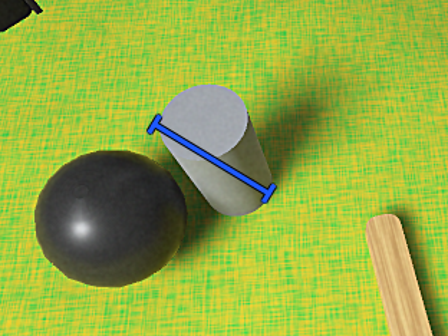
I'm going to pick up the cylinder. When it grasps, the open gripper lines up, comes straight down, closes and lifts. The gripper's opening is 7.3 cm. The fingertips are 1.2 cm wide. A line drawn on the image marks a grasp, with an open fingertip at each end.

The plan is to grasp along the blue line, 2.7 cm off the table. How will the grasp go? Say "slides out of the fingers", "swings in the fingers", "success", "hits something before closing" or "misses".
success
